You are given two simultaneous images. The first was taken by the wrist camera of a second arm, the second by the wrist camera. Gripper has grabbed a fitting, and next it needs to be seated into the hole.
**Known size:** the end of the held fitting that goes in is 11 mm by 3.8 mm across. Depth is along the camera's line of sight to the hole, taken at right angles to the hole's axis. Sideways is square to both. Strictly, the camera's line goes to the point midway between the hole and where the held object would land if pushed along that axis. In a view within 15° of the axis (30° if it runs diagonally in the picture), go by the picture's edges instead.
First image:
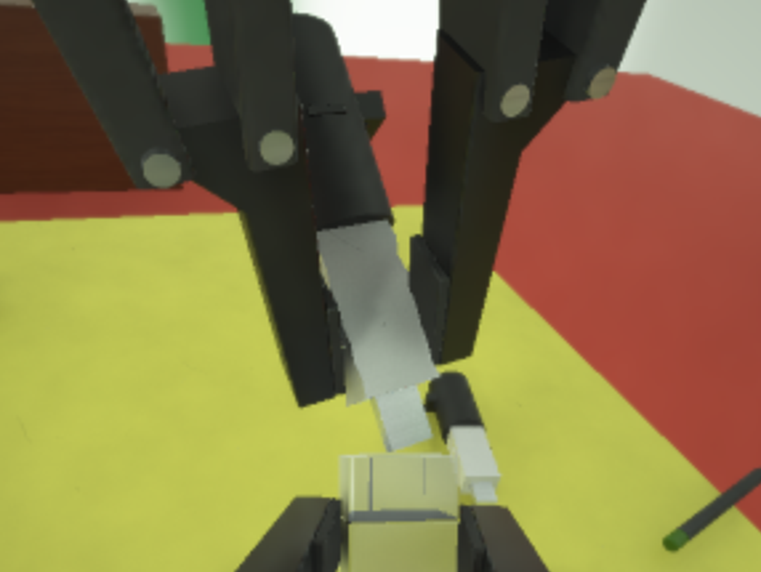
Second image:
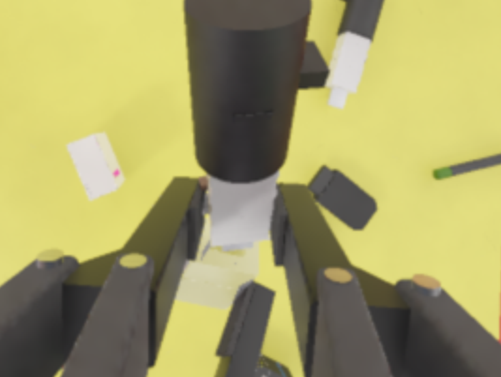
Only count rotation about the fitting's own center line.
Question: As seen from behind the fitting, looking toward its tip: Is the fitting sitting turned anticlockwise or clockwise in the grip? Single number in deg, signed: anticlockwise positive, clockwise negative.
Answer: +11.4
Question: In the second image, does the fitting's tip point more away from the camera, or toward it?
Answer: Away
